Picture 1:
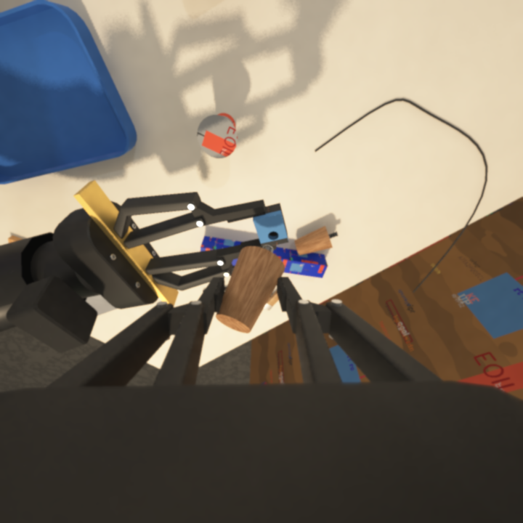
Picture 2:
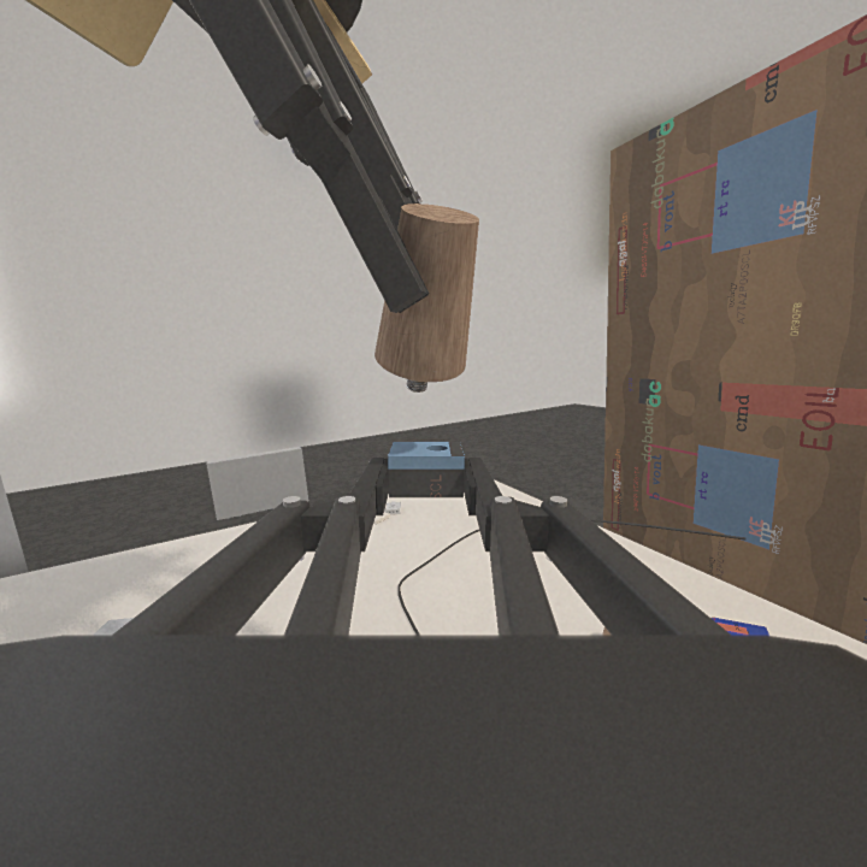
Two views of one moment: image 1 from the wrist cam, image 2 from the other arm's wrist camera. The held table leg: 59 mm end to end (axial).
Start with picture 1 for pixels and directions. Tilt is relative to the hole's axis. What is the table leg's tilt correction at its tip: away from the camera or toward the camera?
The tip needs 14° away from the camera.
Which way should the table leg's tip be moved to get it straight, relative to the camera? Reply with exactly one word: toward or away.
away
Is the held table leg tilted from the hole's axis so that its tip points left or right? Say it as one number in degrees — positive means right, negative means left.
23
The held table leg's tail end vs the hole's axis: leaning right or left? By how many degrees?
23° left
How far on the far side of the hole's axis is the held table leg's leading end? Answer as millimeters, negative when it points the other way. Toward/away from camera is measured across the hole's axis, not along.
-7.1
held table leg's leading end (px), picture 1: (268, 248)
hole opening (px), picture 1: (273, 235)
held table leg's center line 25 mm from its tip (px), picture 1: (254, 277)
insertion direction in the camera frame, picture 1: [0.01, -0.67, 0.74]
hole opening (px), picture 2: (437, 448)
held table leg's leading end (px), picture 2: (416, 387)
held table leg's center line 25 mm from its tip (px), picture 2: (425, 324)
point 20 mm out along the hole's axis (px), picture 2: (437, 396)
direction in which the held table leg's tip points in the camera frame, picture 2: [-0.14, 0.78, 0.61]
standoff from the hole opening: 23.8 mm
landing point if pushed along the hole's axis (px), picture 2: (417, 449)
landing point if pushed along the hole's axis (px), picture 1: (268, 228)
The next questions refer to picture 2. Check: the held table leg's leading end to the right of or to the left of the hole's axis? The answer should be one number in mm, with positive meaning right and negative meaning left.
-7.8
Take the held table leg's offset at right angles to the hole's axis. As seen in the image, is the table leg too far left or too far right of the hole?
Too far left
